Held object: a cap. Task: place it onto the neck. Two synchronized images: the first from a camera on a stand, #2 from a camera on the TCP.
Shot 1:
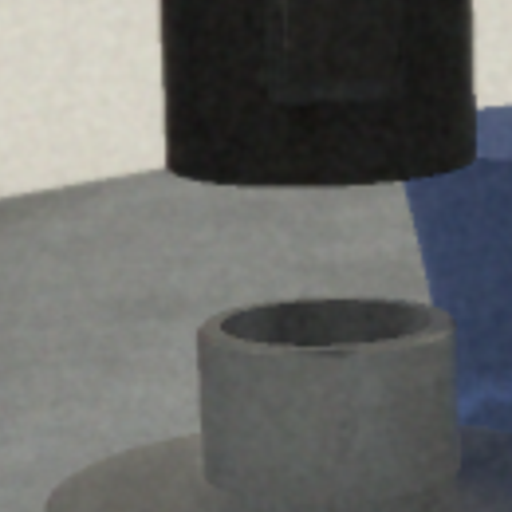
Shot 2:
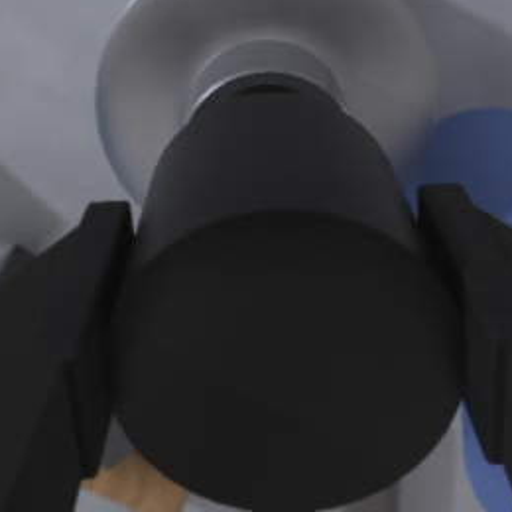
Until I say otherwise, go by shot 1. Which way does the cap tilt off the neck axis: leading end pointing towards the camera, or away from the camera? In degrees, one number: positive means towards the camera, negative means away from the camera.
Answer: 0

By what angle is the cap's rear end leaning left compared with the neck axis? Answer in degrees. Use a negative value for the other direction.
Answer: 0
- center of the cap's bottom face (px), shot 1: [321, 162]
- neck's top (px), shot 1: [326, 322]
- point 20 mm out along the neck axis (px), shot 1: [320, 150]
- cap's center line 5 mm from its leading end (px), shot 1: [319, 119]
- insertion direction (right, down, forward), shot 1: [0.04, 0.99, 0.16]
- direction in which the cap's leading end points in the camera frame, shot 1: [0.04, 0.99, 0.16]
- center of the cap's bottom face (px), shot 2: [272, 210]
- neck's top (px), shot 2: [268, 154]
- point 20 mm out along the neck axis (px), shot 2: [273, 215]
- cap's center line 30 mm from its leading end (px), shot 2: [283, 364]
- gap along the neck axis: 18.6 mm
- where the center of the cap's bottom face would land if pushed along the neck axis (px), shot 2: [268, 153]
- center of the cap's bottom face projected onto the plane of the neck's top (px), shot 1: [326, 322]

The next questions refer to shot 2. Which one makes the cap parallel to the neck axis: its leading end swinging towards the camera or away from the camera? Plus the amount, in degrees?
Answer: 0 degrees
